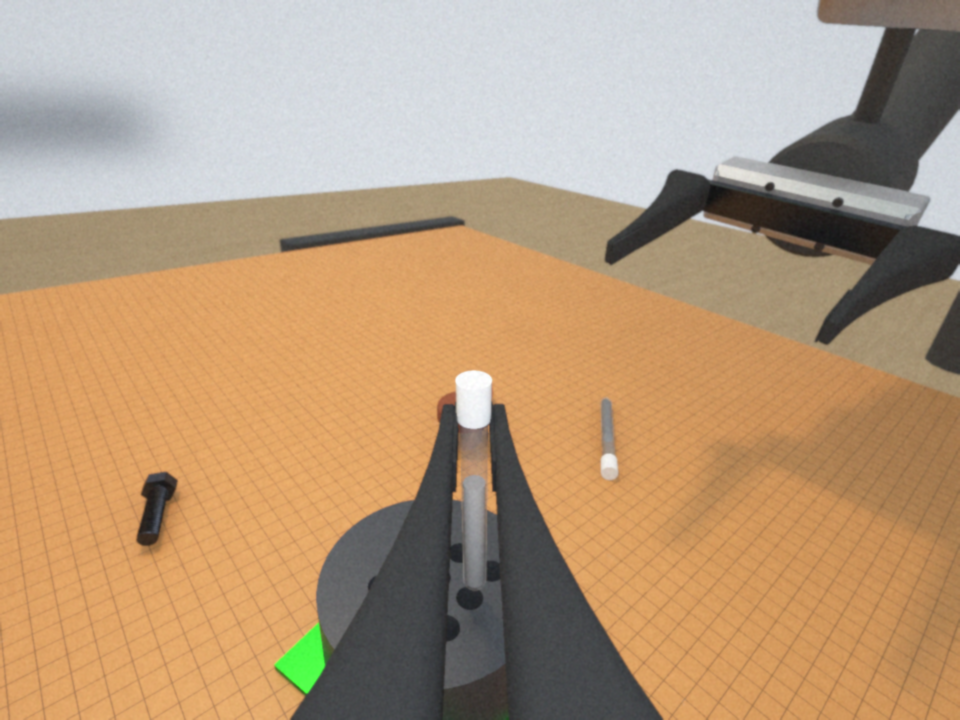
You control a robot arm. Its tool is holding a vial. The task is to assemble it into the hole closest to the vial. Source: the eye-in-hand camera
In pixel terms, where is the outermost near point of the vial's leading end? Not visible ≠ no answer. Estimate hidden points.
(474, 590)
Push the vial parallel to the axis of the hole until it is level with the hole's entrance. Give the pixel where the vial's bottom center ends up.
(473, 601)
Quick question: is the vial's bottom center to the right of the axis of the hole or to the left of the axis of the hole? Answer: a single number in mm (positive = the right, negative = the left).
1.5
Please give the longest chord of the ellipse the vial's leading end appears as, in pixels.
21
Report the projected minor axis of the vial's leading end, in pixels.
18
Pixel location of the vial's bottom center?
(474, 581)
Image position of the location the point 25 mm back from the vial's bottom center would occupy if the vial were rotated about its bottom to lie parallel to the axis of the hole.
(478, 533)
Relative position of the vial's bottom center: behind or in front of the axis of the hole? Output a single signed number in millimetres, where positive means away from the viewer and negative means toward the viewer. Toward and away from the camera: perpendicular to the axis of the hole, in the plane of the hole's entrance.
-1.5
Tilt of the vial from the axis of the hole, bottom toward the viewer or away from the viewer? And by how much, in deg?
1° away
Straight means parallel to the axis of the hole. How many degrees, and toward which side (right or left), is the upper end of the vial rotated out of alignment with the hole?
3° to the left
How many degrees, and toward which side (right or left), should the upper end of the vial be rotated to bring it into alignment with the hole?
3° to the right
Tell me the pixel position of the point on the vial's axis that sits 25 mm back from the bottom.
(474, 534)
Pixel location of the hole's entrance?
(469, 597)
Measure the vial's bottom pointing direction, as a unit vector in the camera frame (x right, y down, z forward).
[0.00, 0.87, 0.49]
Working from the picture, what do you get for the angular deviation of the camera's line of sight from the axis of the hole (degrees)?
38
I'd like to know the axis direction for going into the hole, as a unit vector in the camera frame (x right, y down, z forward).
[-0.06, 0.88, 0.47]
